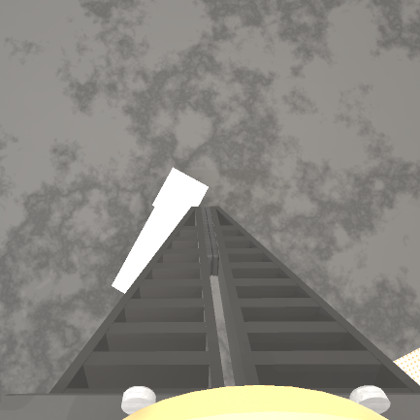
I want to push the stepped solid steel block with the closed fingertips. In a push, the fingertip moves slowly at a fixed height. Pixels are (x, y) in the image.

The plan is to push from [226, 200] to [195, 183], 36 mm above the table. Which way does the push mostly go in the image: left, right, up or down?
left

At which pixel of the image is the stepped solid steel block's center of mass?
[170, 212]

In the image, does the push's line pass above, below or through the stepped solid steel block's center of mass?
Above it

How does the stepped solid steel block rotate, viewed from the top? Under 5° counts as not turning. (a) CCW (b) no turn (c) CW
a
